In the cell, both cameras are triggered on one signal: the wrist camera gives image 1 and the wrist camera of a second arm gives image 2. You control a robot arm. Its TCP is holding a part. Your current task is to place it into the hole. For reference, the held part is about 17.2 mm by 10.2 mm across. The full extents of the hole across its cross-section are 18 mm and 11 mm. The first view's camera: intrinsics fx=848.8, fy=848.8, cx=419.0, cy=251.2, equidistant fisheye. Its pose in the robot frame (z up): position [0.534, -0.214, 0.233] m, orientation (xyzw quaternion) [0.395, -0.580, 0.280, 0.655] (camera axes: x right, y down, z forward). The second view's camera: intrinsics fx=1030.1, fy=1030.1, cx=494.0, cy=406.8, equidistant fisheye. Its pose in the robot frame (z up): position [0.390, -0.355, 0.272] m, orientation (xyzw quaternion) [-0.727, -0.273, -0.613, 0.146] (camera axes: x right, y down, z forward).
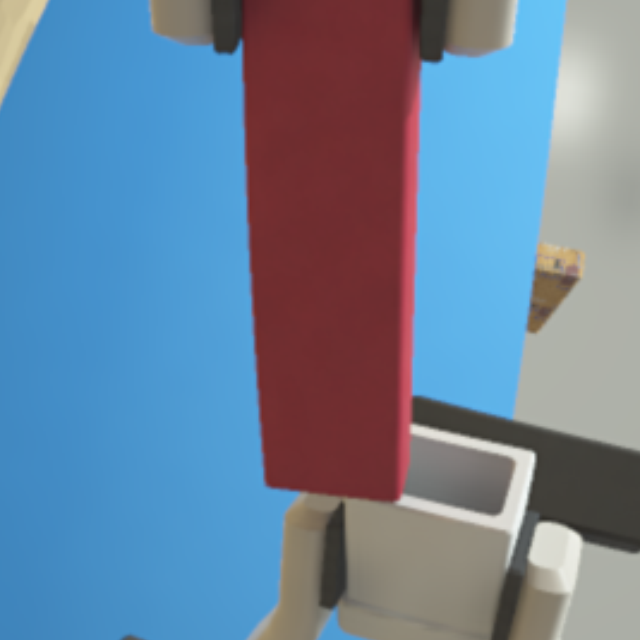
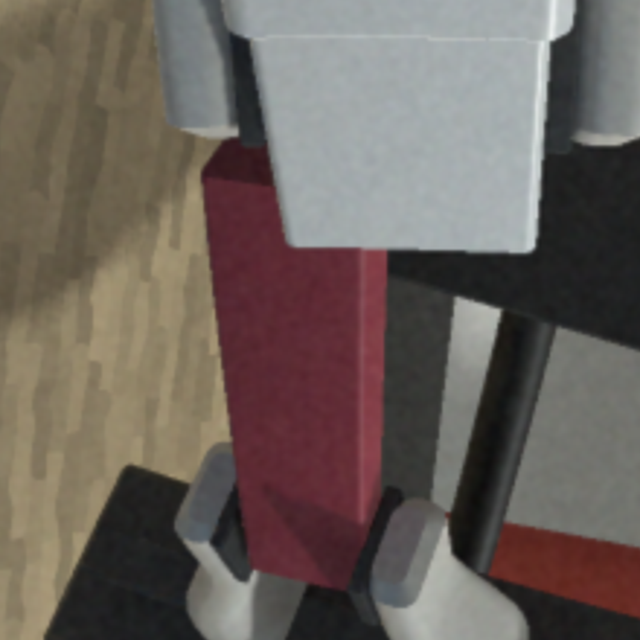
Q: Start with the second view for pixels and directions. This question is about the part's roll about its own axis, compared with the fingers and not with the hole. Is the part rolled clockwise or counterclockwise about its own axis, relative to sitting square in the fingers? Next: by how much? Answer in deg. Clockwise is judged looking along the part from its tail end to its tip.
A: 7.3° clockwise
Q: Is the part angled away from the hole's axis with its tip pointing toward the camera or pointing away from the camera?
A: Away
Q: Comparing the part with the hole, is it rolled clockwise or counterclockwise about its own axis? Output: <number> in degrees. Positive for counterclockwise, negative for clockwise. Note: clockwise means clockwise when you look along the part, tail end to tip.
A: 8.8
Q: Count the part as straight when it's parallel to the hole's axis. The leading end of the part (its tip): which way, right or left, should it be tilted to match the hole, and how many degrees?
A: Left, 5.9°
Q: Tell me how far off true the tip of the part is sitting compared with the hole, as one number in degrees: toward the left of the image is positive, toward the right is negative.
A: -5.9°
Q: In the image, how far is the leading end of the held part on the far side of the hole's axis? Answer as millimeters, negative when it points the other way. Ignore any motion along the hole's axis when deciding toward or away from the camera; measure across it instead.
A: 7.9
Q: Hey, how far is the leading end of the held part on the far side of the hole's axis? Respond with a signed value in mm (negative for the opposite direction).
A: 7.9
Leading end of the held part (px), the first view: (338,471)
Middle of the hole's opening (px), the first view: (442,471)
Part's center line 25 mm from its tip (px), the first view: (335,292)
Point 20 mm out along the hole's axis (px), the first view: (454,353)
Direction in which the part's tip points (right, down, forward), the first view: [-0.03, 0.93, 0.37]
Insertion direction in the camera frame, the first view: [-0.05, 0.84, 0.54]
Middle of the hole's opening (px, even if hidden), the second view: (415,191)
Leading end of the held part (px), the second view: (296,160)
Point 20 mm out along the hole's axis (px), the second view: (422,325)
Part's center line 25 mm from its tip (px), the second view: (303,345)
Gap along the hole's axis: 1.4 mm
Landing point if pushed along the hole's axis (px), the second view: (295,149)
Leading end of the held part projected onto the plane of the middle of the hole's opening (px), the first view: (338,479)
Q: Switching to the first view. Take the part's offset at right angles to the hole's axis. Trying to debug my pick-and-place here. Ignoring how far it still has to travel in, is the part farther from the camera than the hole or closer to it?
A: Closer
